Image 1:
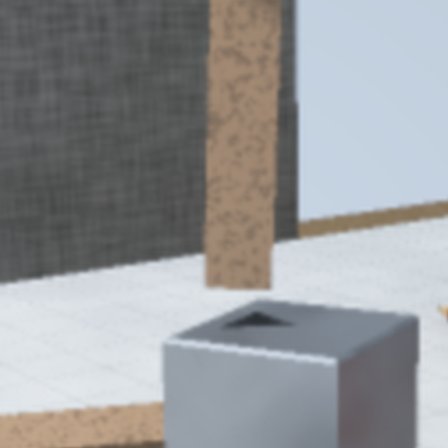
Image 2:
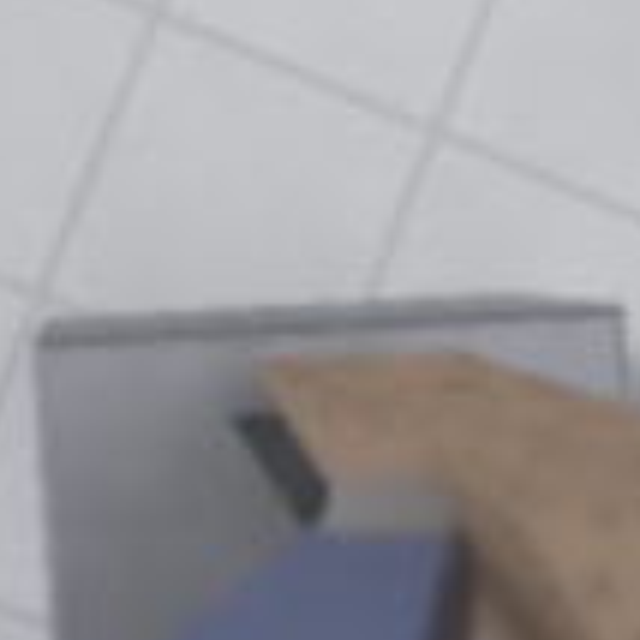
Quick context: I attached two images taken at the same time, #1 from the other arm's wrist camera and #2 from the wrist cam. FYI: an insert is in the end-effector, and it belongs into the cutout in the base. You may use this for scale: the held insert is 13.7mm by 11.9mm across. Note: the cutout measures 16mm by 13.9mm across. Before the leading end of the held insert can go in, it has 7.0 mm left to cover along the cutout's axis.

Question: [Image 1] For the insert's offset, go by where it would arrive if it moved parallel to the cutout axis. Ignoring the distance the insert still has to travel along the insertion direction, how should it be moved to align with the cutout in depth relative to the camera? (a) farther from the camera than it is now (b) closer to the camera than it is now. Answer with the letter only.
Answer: b
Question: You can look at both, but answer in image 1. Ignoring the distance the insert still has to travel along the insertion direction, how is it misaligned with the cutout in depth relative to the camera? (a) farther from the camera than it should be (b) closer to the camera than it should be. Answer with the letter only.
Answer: a
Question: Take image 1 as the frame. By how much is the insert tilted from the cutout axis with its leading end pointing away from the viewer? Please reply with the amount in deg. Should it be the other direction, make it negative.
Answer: -1
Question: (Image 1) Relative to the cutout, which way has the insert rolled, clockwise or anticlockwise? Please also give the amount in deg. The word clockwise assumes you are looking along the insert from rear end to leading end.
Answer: 1 degree clockwise
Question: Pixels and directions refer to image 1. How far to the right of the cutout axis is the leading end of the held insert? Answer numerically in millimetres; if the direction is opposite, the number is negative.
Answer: -4.0
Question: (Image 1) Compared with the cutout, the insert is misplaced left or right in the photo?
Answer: Left
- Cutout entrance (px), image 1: (257, 321)
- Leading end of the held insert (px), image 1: (237, 286)
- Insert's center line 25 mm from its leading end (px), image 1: (240, 163)
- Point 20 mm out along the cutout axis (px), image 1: (256, 224)
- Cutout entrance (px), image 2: (349, 475)
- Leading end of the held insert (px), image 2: (356, 414)
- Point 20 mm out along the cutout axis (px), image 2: (381, 502)
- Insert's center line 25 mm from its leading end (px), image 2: (419, 450)
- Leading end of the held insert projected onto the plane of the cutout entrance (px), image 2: (346, 408)
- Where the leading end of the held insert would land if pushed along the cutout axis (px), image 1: (238, 319)
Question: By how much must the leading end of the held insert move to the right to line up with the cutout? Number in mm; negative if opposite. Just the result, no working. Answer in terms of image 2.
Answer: 0.2
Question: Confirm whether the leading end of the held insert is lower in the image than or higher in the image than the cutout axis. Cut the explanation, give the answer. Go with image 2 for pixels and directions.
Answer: Higher
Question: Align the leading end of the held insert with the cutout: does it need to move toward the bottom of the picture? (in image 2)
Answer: Yes
